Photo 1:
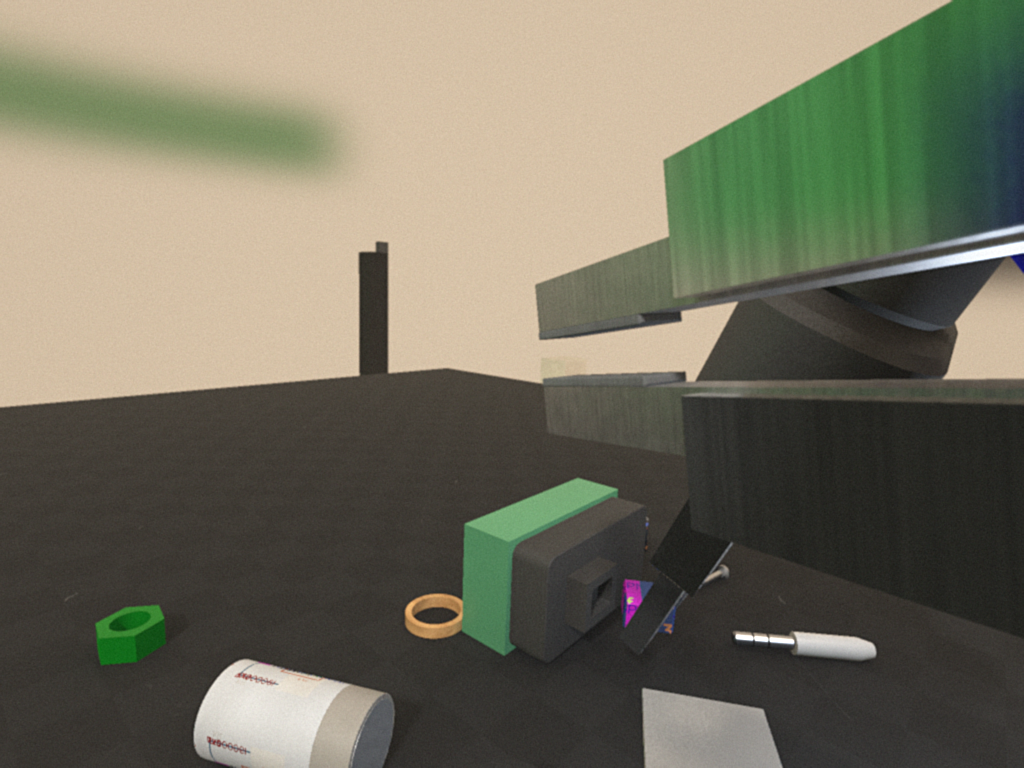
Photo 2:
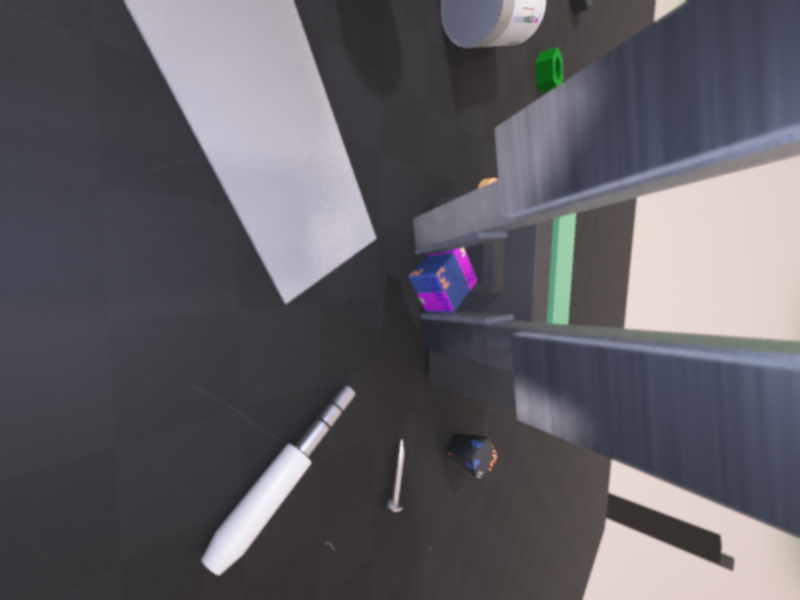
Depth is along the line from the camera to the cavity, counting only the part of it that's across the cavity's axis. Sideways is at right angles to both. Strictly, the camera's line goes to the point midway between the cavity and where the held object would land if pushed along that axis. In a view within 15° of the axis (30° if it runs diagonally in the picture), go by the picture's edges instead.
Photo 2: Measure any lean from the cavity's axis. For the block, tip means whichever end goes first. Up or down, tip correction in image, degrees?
Down 32°
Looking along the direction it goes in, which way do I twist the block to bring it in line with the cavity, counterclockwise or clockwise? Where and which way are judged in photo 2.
Twist it 8° clockwise.
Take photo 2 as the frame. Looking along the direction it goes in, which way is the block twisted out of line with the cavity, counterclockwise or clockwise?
It's twisted 8° counterclockwise out of line.
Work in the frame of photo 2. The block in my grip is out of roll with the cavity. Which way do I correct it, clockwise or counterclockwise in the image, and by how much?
Clockwise, by 8°.
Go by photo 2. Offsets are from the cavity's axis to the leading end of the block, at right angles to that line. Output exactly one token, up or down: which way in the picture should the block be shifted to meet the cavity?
up
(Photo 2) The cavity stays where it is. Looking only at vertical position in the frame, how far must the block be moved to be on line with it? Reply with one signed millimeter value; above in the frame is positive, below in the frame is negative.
+1.5 mm
